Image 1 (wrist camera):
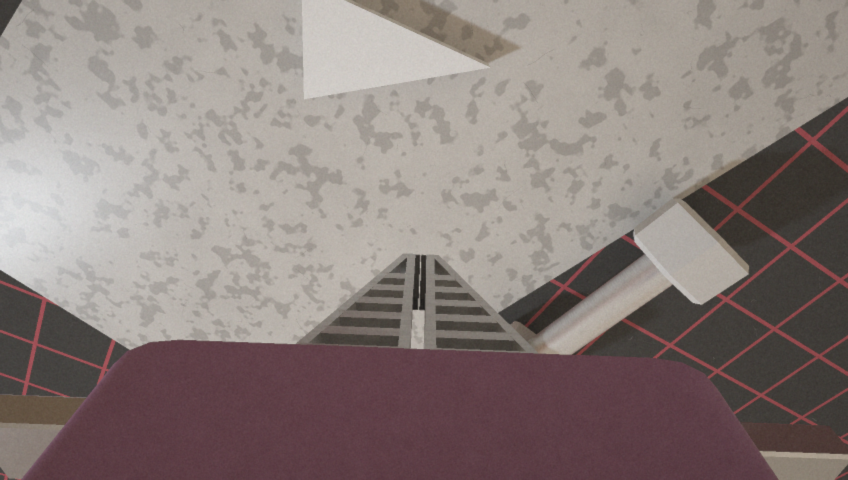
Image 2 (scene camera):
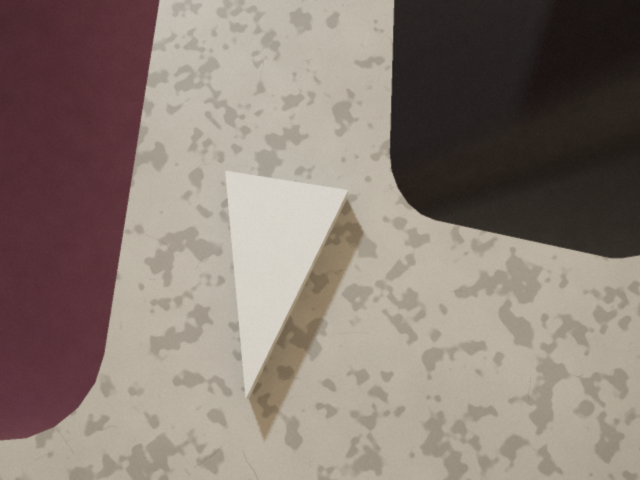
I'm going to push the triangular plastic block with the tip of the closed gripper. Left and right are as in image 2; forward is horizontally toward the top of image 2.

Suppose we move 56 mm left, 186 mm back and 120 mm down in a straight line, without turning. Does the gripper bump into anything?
No.
